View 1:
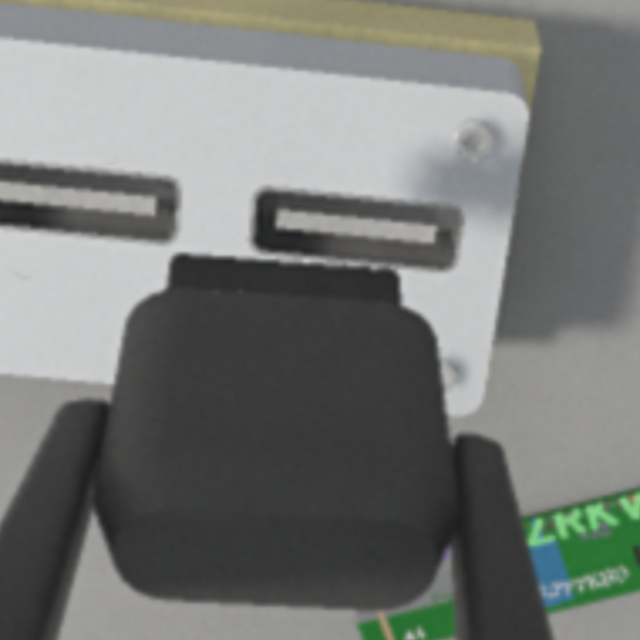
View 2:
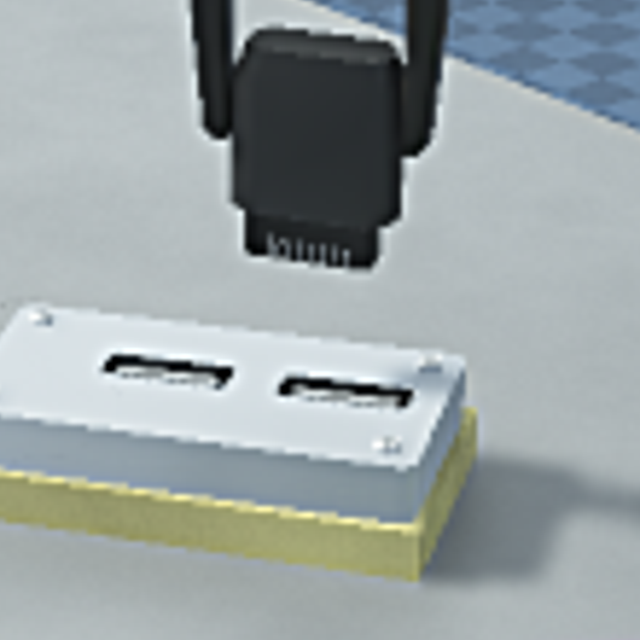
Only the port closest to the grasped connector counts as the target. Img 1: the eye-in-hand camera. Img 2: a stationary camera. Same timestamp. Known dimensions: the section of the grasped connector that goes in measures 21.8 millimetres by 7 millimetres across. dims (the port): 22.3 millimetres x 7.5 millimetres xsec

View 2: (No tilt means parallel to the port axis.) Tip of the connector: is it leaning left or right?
Left.

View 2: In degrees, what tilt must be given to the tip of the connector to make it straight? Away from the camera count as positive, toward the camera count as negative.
-3.4°

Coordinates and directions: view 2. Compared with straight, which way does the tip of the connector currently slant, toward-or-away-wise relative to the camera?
Away from the camera

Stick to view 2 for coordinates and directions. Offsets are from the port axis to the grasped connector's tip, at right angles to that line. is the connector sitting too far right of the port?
no

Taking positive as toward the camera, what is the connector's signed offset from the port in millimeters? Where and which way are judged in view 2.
-5.8 mm

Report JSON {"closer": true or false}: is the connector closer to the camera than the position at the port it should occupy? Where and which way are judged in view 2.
{"closer": false}

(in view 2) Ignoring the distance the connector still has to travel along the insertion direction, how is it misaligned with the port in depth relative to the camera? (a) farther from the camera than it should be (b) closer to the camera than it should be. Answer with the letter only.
a
